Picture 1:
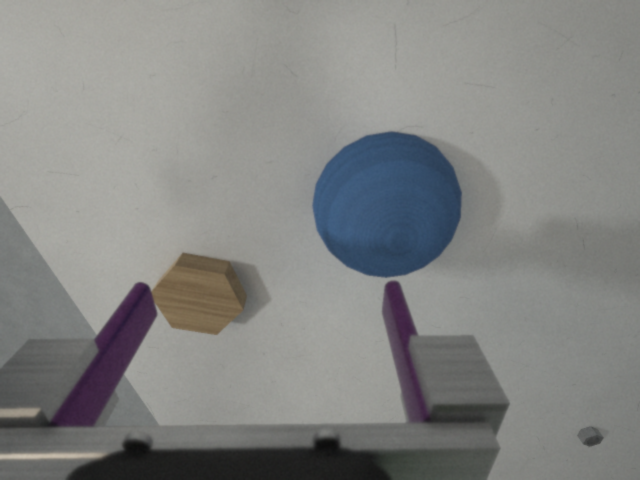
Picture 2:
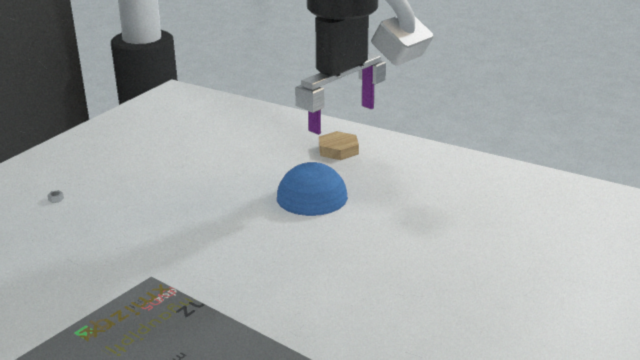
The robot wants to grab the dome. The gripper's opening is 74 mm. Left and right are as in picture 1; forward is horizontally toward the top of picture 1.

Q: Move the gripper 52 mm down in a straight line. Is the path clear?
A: No.
